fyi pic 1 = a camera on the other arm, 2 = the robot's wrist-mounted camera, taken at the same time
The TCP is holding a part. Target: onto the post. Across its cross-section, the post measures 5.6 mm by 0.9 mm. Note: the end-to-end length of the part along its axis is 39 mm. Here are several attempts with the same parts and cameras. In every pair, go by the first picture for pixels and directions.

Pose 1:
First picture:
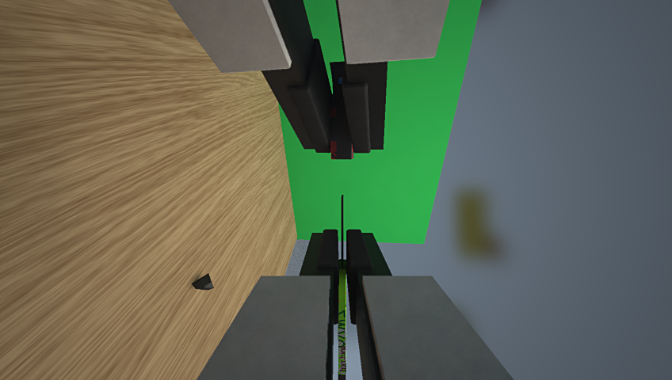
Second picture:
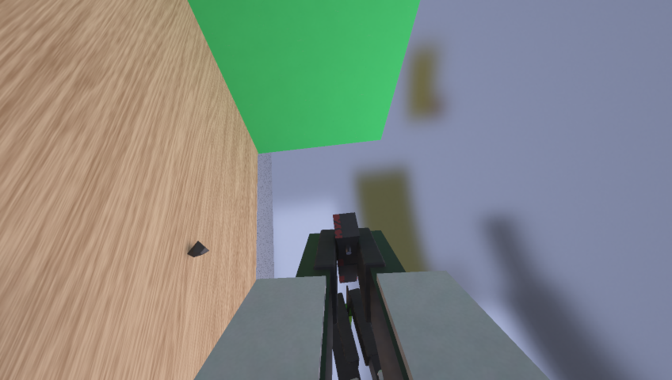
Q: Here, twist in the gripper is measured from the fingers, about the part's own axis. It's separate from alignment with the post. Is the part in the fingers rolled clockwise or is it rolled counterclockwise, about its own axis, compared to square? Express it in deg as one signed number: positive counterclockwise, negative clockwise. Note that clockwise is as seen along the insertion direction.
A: +4
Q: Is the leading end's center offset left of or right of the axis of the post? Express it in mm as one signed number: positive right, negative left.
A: +0.3
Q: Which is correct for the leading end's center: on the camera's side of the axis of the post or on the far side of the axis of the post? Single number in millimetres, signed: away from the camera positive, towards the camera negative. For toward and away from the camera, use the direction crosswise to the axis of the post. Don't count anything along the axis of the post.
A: +4.3
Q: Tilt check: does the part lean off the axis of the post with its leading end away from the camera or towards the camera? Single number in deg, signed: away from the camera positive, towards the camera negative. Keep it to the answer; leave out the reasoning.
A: -2
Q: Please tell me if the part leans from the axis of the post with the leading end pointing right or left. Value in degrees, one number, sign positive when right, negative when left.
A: 0
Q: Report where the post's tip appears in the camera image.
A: [342, 196]

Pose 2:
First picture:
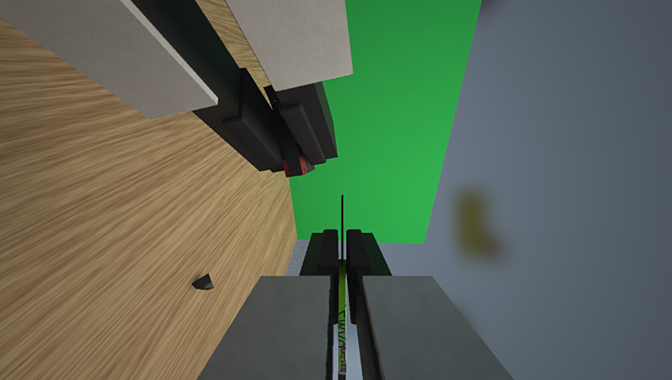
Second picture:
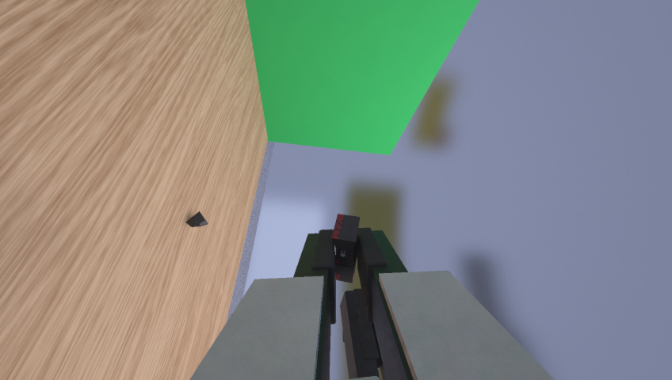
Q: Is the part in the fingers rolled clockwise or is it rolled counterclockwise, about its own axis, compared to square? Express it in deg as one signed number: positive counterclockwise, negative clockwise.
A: -14
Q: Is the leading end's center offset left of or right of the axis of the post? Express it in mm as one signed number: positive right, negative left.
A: -19.0
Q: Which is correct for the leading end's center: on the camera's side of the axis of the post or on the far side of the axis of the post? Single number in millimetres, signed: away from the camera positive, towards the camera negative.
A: +7.2
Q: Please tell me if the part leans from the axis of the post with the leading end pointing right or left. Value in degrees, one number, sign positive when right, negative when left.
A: +10
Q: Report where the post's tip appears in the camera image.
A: [342, 196]

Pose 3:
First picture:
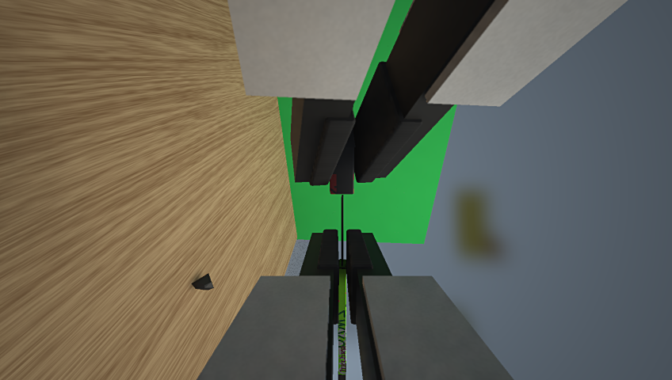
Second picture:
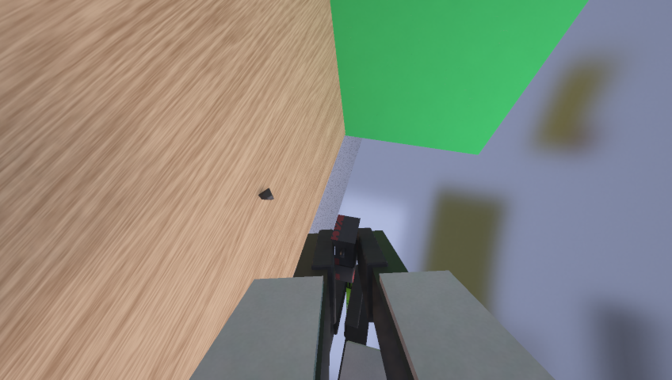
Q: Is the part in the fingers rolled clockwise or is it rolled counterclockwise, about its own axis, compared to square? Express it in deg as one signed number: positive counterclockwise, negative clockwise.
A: -16
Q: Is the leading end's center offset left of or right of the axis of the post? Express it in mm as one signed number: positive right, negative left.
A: -0.4
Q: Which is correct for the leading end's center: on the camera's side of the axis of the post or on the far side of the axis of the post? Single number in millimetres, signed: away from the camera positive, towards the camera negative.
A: -9.2
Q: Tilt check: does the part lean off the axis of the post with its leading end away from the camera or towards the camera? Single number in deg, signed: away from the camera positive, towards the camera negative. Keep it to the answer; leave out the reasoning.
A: +1
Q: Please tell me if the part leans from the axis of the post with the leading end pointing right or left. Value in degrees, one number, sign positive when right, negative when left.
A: 0
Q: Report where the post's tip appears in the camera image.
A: [342, 196]

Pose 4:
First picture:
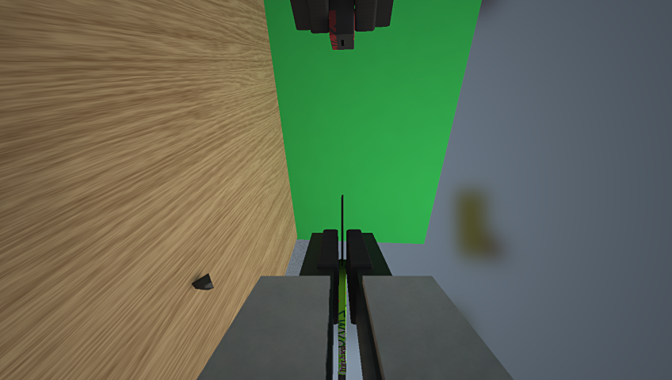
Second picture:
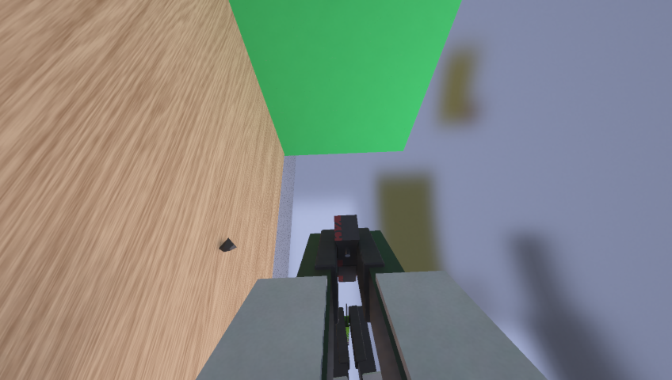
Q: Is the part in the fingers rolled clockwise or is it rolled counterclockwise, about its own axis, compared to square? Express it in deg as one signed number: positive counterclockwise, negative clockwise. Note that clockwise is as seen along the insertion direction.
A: 0
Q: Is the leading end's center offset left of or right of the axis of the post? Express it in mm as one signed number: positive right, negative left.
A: 0.0
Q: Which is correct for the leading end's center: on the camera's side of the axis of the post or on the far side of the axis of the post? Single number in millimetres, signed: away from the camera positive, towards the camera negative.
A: 0.0
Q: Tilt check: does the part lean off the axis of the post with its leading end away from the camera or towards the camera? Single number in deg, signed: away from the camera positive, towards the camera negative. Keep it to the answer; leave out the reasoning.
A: 0
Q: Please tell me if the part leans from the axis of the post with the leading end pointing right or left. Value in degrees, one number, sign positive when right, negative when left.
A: 0
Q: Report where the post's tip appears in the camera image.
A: [342, 196]
